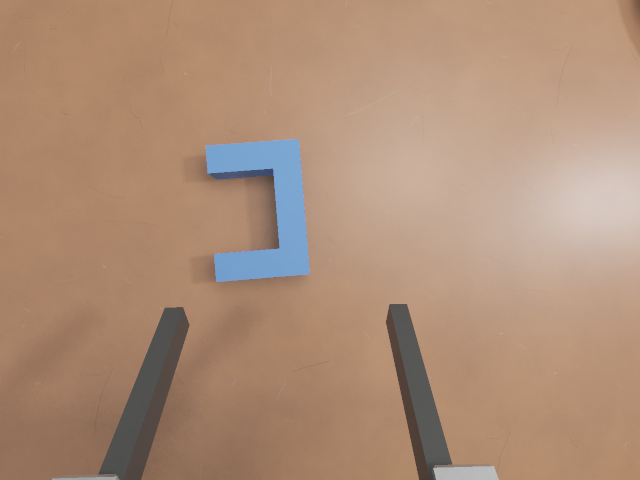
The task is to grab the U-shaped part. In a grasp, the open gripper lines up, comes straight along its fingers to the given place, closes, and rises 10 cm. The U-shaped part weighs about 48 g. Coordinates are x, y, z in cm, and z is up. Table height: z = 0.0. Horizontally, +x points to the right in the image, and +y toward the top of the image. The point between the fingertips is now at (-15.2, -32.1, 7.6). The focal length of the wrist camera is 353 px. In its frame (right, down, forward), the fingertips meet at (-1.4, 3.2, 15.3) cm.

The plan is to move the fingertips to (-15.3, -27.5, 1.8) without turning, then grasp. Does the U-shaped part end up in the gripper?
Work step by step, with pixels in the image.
Open fingertips: (218, 219) and (363, 218)
Their height above the table: 1.8 cm
Way in: clear.
The fingers overlap it by 0.7 cm from their tips.
Width at the pads: 1.7 cm
Once gripped, the pads press on it about 5° from head-on.
Weight: about 48 g
Center of mass: (269, 210)
The pads can hold that.
Answer: Yes.

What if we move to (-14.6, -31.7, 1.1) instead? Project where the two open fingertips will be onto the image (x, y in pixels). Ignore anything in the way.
(233, 288) and (374, 286)

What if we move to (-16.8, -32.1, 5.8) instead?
(165, 308) and (345, 305)

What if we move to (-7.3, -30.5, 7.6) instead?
(369, 278) and (563, 276)

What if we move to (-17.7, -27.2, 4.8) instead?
(157, 208) and (327, 207)

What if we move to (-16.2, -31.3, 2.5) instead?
(199, 283) and (350, 281)

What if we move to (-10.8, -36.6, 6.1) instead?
(291, 404) and (471, 400)

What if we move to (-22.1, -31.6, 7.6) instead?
(23, 306) and (228, 303)

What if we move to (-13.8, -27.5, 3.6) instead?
(238, 216) and (396, 215)
